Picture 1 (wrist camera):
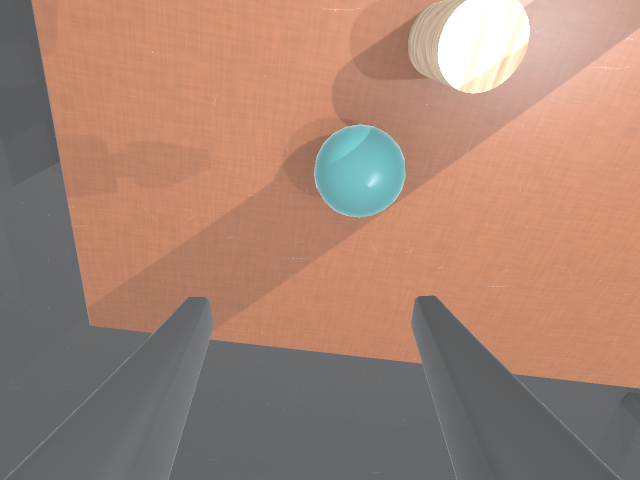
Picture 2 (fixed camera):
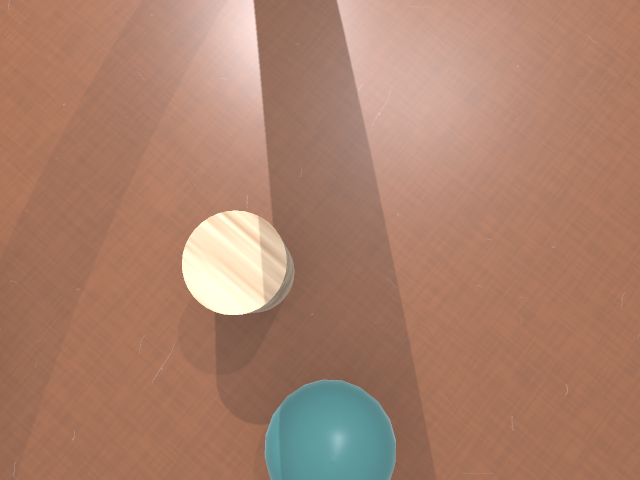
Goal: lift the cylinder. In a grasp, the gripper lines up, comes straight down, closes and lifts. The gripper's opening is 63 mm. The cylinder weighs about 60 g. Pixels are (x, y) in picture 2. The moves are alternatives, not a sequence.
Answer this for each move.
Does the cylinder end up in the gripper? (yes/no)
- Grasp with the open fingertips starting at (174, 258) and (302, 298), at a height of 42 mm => yes
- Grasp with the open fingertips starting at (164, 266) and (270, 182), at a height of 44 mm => no
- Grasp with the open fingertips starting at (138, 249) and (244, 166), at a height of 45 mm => no
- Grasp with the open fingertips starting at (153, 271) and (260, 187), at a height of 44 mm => no
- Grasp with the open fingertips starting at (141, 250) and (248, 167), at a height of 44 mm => no
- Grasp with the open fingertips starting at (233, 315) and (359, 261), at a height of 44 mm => no
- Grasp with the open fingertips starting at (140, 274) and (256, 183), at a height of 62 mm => no
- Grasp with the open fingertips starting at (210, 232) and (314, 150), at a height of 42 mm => no
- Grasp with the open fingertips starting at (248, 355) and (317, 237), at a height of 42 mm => no
